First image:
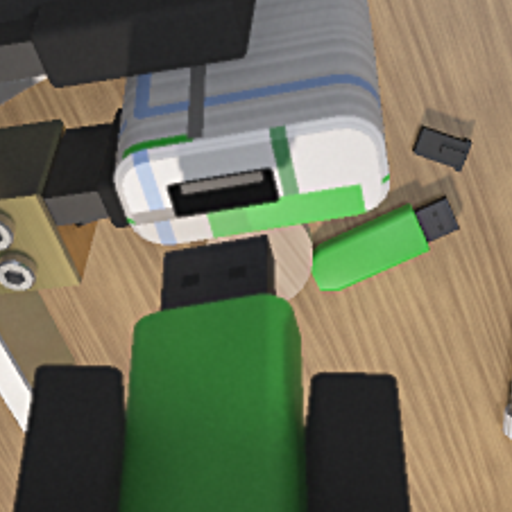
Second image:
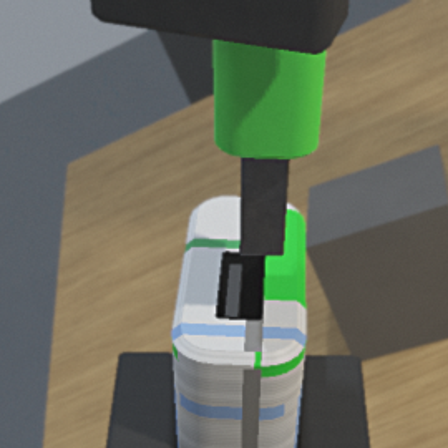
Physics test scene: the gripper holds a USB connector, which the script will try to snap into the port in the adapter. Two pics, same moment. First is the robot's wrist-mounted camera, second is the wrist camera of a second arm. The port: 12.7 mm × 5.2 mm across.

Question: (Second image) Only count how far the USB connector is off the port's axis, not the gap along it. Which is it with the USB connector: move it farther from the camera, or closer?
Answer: Move it farther from the camera, 0.8 mm.

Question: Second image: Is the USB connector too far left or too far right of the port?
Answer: right

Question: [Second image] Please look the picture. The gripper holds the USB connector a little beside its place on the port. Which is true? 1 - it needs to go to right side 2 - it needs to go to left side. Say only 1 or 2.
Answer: 2

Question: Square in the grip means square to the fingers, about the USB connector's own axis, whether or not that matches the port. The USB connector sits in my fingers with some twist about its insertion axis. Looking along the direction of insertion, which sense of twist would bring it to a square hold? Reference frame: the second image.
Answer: Clockwise

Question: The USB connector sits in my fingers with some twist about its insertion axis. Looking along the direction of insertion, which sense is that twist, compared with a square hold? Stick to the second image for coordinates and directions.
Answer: Counterclockwise
